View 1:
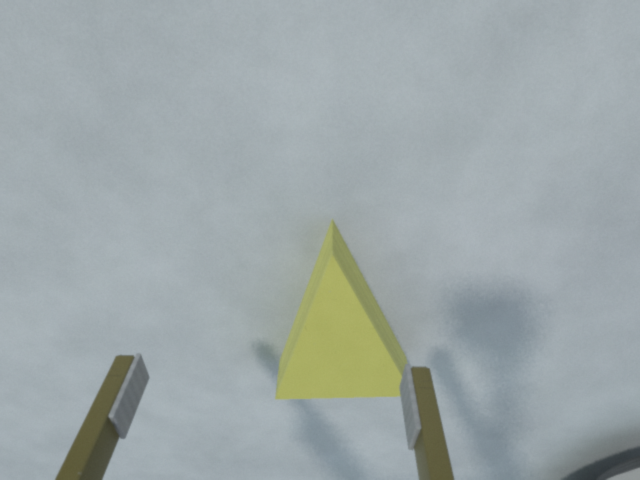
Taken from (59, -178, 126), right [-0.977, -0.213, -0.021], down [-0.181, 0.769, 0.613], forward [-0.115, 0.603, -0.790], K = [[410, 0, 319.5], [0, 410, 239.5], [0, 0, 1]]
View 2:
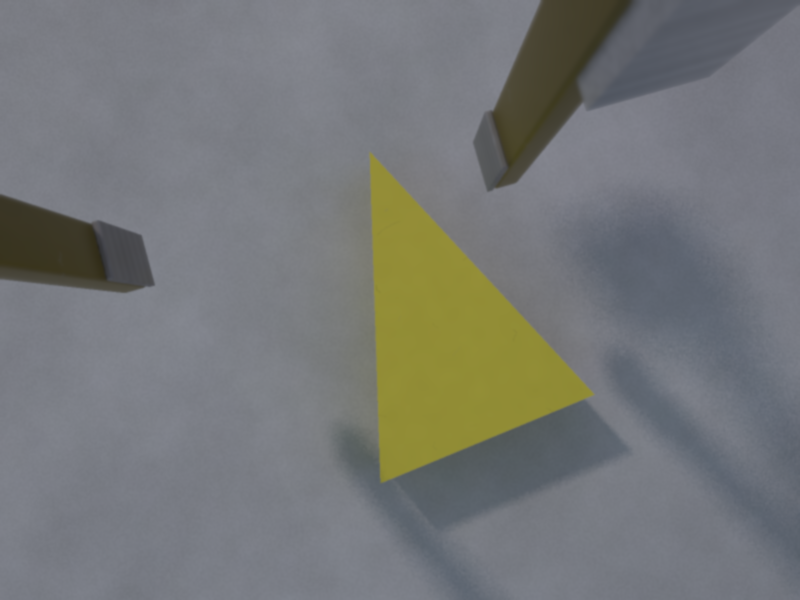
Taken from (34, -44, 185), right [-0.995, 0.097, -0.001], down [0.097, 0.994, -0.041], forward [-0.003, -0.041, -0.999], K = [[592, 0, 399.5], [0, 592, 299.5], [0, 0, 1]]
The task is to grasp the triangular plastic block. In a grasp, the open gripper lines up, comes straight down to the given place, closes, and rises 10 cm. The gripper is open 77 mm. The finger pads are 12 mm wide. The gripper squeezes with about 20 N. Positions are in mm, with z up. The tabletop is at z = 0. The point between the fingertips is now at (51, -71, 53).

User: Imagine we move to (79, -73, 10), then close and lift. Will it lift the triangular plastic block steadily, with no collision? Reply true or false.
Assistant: false
